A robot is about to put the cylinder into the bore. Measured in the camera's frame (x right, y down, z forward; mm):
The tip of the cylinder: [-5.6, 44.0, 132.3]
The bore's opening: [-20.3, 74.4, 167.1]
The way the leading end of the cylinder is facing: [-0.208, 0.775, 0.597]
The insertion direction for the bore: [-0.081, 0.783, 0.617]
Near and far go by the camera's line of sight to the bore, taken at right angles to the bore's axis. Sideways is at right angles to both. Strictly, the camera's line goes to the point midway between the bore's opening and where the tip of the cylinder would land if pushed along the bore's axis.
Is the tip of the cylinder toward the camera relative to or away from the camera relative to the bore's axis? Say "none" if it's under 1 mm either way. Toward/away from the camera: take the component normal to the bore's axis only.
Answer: Toward
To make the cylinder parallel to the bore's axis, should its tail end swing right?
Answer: No
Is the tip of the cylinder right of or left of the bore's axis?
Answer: Right
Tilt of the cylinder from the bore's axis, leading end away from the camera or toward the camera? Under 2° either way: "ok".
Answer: ok
